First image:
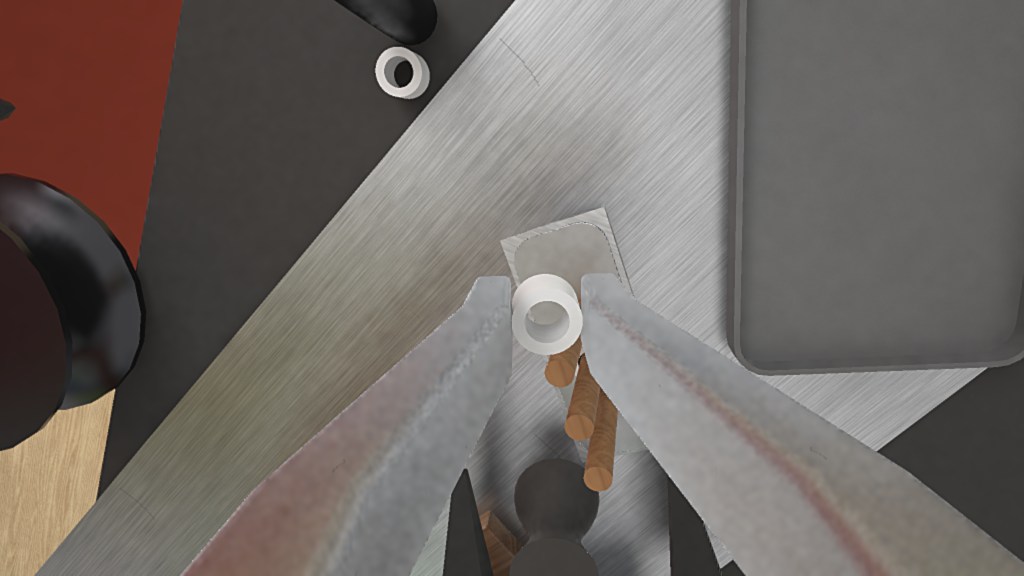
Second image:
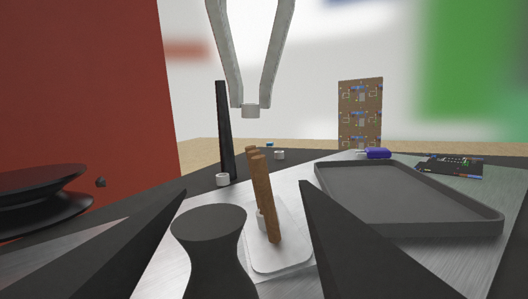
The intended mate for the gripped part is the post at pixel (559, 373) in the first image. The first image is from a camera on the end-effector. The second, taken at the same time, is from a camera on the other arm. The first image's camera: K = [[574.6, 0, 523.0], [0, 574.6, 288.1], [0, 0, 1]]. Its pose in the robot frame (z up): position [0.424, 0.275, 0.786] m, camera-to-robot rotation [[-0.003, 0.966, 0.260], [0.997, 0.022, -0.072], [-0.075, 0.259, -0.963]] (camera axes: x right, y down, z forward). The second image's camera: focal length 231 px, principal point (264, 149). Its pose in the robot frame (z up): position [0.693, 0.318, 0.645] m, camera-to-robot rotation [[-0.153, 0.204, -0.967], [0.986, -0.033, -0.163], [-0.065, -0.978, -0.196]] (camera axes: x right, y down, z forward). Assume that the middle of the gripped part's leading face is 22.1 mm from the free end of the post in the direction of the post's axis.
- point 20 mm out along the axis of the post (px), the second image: (245, 123)
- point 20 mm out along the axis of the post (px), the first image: (550, 402)
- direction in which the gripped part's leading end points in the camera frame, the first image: [-0.01, -0.30, 0.95]
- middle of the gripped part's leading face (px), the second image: (250, 117)
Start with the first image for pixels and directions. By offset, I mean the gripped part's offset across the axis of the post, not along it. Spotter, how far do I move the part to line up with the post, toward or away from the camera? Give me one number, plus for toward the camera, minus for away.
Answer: -29.5 mm
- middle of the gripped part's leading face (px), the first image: (544, 305)
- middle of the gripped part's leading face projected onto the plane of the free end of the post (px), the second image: (255, 139)
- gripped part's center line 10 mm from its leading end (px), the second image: (250, 107)
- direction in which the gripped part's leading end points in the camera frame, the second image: [-0.01, 0.97, 0.25]
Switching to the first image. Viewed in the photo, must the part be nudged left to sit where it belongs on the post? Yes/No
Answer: No
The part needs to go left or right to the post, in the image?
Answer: Right
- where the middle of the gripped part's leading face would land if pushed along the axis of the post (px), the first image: (555, 282)
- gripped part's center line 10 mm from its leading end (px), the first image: (546, 317)
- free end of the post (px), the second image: (250, 146)
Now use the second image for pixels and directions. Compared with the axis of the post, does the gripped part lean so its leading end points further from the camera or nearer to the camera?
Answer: further
